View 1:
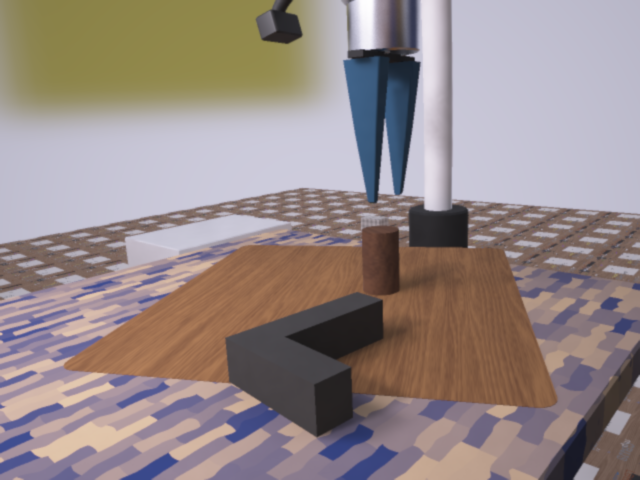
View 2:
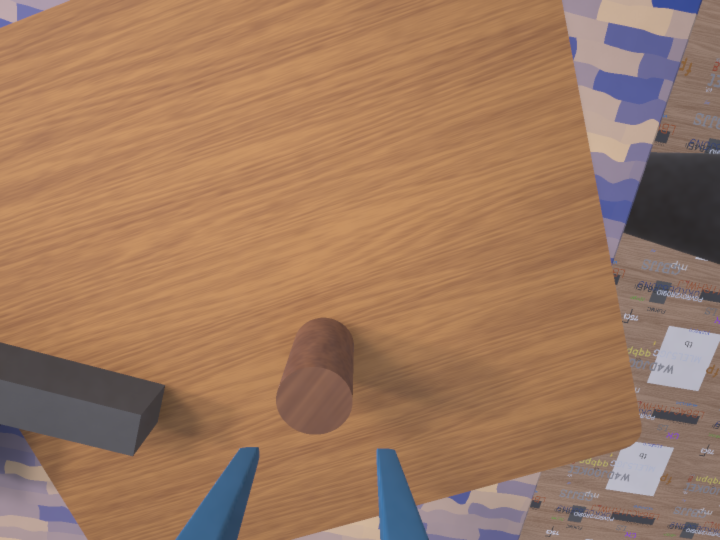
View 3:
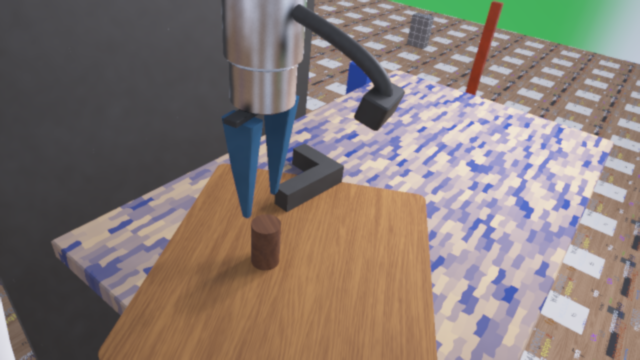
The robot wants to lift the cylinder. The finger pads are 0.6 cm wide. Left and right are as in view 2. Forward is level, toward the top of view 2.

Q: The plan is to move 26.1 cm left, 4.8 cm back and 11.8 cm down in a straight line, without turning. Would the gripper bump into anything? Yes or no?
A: Yes
